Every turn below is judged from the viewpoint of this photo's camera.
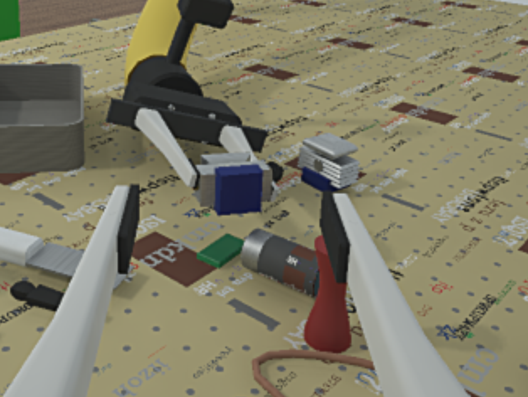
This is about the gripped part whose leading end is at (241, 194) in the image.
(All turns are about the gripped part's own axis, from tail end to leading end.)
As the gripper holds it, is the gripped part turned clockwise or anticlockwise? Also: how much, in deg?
anticlockwise, 15°
